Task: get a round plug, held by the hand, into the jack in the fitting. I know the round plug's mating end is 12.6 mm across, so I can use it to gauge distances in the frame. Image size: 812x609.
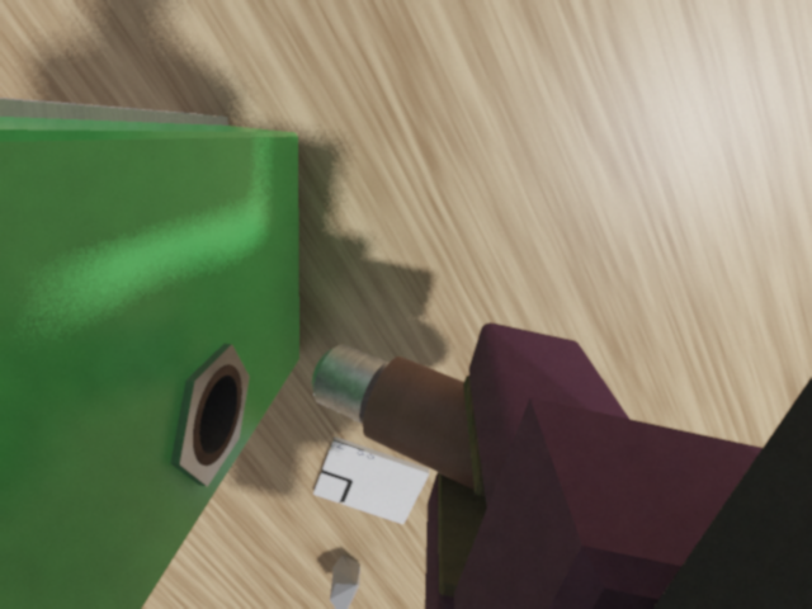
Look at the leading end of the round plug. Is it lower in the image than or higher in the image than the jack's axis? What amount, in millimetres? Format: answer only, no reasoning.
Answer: Higher, 10 mm

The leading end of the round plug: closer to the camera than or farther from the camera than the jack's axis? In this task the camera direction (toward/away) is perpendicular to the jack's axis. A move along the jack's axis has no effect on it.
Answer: Farther

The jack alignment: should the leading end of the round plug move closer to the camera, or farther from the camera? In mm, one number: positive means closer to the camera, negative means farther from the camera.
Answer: +14

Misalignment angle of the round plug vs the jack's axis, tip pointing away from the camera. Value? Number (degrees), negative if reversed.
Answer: +15

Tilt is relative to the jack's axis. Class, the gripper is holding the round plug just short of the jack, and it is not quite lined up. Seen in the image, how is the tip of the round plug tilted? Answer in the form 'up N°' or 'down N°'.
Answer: up 16°

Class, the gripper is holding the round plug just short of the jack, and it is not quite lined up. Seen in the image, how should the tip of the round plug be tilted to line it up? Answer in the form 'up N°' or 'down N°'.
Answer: down 16°
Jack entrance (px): (220, 413)
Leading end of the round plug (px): (325, 370)
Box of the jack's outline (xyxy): [199, 375, 237, 454]
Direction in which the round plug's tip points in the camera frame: [-0.89, -0.31, 0.33]
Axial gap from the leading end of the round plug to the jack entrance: 13 mm
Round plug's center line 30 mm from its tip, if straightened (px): (472, 388)
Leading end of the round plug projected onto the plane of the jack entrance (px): (260, 362)
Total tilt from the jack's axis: 21°
